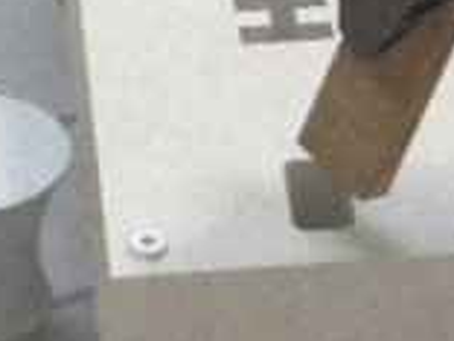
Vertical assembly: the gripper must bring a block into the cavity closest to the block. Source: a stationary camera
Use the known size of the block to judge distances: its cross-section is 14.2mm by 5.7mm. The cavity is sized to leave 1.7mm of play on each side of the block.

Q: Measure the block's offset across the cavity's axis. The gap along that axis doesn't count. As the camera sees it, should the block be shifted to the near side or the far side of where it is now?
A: the far side

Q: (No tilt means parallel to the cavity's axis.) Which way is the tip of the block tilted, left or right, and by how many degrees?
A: Left, 20 degrees

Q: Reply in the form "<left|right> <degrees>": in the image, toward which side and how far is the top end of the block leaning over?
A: right 20

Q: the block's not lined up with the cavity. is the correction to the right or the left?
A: to the left

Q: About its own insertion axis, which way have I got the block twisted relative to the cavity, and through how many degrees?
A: Counterclockwise, through 37 degrees.

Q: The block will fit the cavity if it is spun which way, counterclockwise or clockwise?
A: clockwise
